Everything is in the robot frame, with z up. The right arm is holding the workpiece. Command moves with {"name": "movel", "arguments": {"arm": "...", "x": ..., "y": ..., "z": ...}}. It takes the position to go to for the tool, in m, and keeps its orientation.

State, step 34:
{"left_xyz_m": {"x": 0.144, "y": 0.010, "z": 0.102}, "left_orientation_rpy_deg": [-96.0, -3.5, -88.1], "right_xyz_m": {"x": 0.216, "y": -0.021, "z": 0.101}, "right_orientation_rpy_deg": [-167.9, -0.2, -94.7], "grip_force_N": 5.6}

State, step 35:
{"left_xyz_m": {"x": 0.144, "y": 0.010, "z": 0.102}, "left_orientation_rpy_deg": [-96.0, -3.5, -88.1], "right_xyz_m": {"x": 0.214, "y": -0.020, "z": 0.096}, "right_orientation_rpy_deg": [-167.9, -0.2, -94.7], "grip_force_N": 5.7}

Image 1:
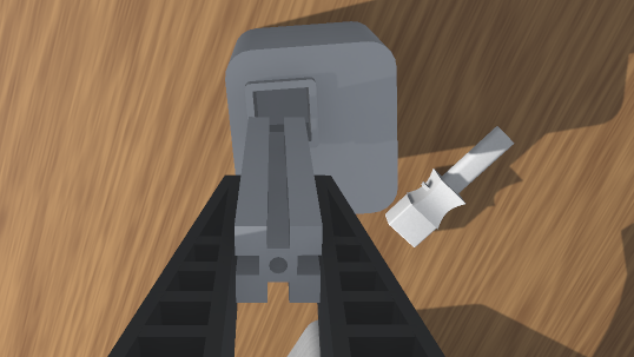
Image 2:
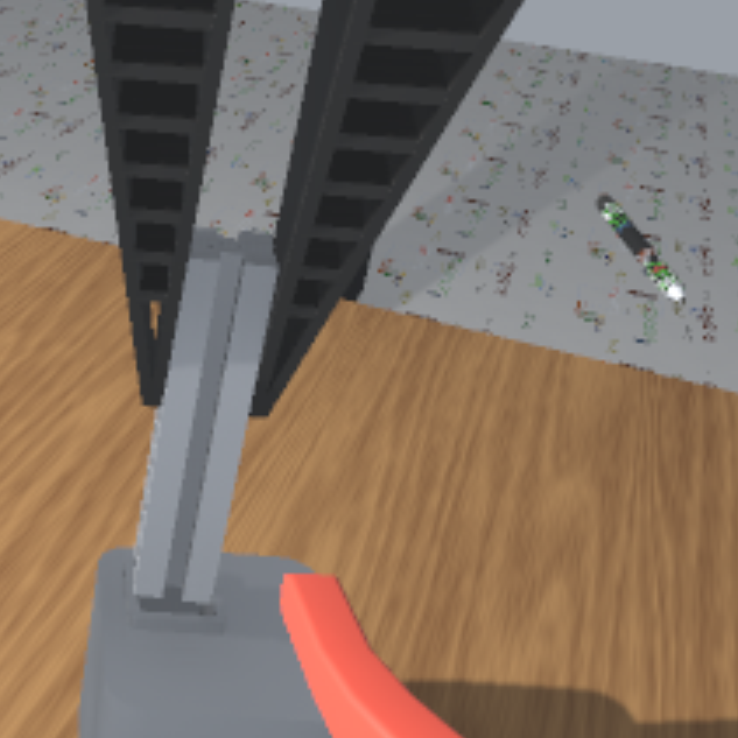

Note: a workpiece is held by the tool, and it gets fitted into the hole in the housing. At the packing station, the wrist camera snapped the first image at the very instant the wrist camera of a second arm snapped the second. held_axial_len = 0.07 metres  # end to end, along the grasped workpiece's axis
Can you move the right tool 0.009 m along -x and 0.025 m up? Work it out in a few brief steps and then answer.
Now at {"x": 0.214, "y": -0.020, "z": 0.096}
Move by {"x": -0.009, "y": 0.000, "z": 0.025}
x: 0.214 - 0.009 = 0.205
y: -0.020 + 0.000 = -0.020
z: 0.096 + 0.025 = 0.121
Answer: {"name": "movel", "arguments": {"arm": "right", "x": 0.205, "y": -0.020, "z": 0.121}}
